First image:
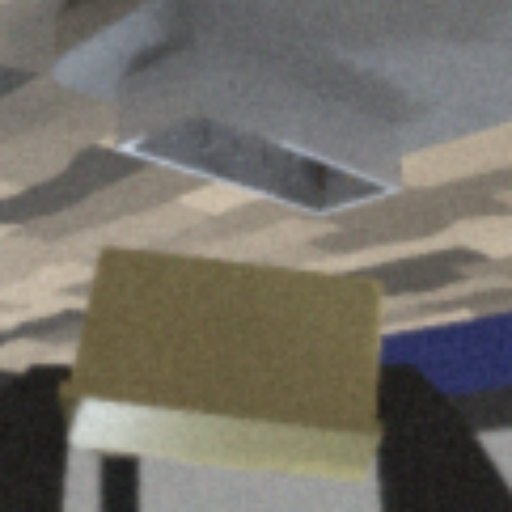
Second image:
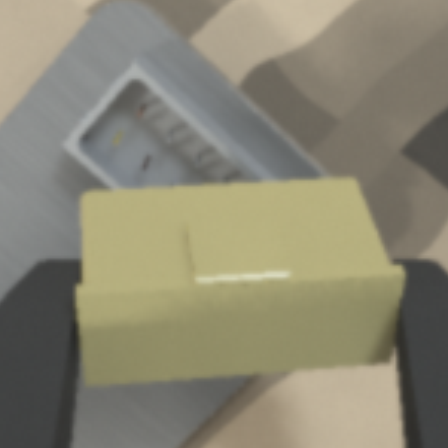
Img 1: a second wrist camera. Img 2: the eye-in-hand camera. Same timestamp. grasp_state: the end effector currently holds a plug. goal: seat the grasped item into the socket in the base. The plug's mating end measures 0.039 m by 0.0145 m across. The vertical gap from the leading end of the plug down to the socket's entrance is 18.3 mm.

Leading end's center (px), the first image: (240, 289)
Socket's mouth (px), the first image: (267, 169)
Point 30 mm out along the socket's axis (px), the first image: (269, 371)
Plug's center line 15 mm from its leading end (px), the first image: (226, 383)
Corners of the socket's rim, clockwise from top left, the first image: (128, 148), (199, 114), (391, 190), (319, 212)
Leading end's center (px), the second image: (220, 225)
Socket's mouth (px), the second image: (197, 193)
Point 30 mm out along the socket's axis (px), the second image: (188, 251)
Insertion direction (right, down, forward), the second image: [0.00, -0.37, 0.93]
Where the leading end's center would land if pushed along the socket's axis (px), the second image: (222, 193)
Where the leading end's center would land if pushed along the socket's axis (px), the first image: (239, 169)
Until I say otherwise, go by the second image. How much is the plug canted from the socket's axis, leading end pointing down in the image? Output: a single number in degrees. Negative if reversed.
-18
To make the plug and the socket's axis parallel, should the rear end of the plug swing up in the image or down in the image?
Up
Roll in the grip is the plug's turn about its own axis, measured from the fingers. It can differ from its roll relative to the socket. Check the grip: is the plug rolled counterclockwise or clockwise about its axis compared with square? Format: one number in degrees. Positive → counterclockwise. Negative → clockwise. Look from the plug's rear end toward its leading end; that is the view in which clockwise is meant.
-1
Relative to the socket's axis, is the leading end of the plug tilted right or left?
Left
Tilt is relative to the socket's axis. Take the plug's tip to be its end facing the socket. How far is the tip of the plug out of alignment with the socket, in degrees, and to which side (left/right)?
7 degrees, left
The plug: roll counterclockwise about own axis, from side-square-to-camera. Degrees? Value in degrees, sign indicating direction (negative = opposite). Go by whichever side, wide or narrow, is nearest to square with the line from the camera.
-10
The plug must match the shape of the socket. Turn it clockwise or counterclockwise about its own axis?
Clockwise
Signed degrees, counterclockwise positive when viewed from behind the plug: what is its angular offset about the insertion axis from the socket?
+43
